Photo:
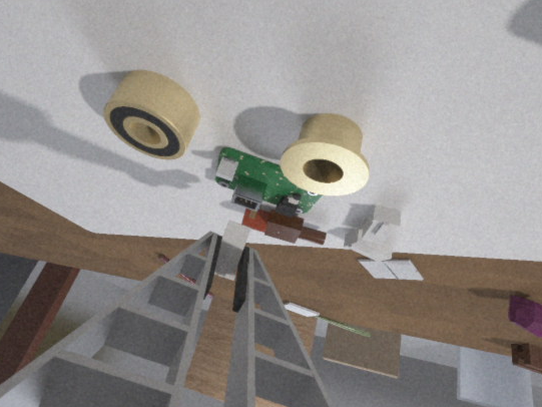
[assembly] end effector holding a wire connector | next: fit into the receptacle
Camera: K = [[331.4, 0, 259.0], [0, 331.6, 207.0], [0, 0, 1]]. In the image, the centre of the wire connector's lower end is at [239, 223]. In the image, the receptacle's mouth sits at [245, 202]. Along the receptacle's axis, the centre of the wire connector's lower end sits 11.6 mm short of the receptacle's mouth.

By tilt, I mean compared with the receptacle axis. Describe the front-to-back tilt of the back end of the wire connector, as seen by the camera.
Leaning away from the camera
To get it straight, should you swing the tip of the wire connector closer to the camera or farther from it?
farther
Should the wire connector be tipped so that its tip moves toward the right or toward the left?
Its tip should move toward the left.
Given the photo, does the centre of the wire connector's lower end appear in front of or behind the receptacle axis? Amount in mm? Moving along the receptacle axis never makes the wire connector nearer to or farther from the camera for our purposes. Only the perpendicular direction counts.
in front, 1 mm
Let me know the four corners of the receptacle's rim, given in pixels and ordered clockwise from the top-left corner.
[235, 195], [257, 203], [254, 209], [233, 202]
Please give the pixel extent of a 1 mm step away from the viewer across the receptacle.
0.9
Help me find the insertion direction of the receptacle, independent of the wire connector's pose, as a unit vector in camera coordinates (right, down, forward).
[0.27, -0.86, 0.44]
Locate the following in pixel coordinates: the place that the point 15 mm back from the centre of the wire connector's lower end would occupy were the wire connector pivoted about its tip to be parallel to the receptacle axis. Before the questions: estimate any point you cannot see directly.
[229, 253]
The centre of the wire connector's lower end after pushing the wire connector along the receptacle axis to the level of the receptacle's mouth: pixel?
[247, 202]
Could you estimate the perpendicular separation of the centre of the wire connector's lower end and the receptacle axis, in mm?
1 mm
